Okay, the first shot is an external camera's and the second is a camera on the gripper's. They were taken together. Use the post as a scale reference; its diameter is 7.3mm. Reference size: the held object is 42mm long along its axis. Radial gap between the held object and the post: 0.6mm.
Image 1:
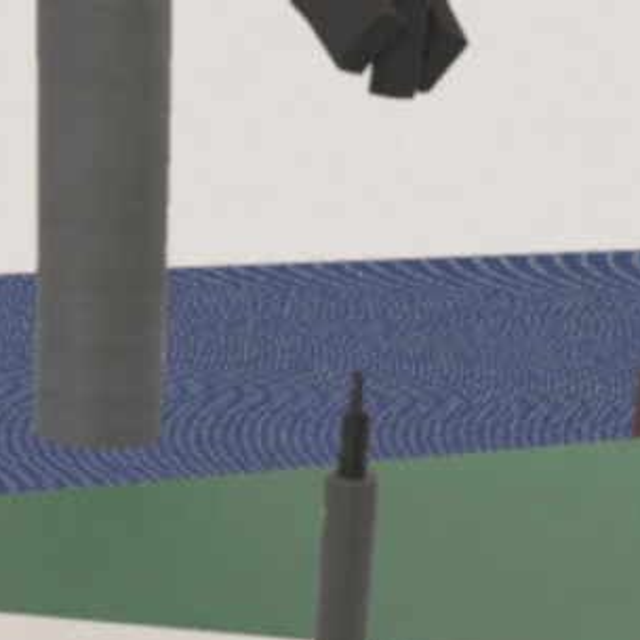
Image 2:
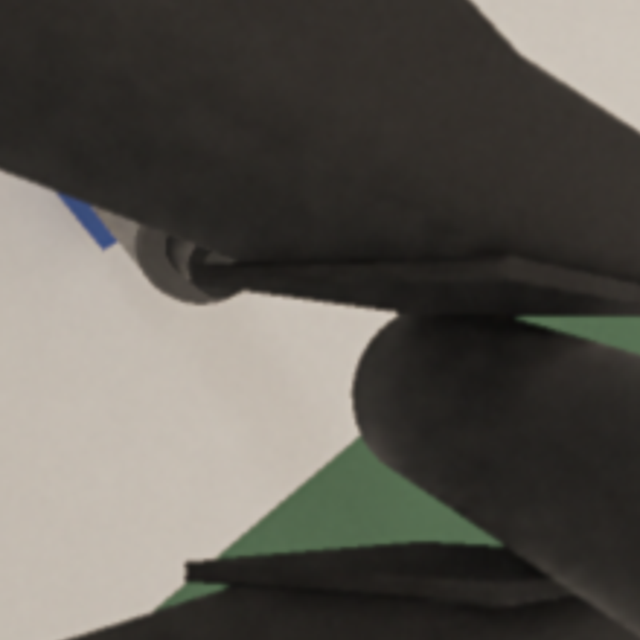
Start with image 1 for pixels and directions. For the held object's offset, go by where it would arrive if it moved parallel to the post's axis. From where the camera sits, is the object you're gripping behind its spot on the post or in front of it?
Behind
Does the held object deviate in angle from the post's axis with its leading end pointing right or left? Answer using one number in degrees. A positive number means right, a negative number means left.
-4
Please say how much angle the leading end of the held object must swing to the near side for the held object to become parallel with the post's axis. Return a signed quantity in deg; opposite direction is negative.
-1
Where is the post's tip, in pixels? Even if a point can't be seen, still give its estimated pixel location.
[358, 371]
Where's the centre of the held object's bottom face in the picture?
[391, 96]
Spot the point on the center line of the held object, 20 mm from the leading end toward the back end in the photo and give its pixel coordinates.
[403, 9]
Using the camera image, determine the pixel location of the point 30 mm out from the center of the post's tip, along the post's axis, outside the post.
[367, 248]
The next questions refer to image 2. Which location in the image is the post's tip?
[239, 281]
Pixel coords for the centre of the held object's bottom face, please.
[444, 392]
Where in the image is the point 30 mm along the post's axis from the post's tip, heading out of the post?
[299, 335]
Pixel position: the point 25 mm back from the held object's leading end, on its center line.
[614, 471]
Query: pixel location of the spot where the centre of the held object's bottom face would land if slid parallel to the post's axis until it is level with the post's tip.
[255, 253]
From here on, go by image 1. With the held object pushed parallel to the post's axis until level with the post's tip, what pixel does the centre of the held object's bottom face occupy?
[371, 371]
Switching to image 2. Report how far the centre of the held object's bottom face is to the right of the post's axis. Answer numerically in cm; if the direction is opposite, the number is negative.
+0.18
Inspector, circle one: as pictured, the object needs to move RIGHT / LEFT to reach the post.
Left
